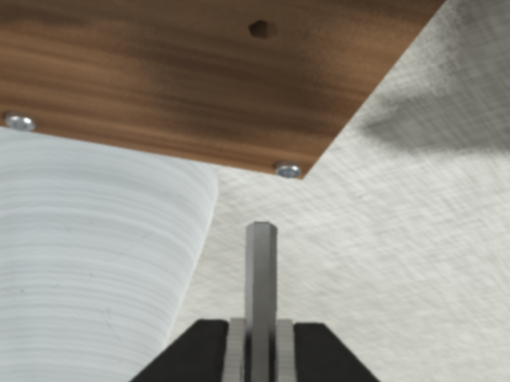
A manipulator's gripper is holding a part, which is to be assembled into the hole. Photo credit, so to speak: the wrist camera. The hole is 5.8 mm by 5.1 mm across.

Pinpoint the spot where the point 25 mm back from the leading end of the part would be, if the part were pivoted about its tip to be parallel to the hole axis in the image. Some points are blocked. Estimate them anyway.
[256, 373]

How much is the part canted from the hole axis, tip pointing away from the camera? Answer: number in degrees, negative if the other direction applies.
-7

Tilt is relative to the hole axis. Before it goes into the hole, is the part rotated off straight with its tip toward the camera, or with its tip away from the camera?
It's rotated with its tip toward the camera.

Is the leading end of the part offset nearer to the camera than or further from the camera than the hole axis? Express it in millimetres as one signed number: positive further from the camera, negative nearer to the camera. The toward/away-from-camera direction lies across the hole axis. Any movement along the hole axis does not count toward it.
0

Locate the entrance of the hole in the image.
[263, 29]

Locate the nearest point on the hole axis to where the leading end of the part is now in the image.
[255, 225]

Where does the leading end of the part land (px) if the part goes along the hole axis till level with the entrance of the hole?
[268, 28]

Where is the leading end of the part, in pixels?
[261, 225]

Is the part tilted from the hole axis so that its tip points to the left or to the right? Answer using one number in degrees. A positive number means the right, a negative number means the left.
-1

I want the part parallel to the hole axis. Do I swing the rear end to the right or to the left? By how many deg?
Left, 1°

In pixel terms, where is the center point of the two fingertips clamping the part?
[260, 348]

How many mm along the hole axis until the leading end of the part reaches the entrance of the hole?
38 mm

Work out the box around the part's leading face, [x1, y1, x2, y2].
[246, 220, 276, 229]

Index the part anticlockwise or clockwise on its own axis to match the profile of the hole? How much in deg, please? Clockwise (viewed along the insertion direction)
Clockwise, 17°
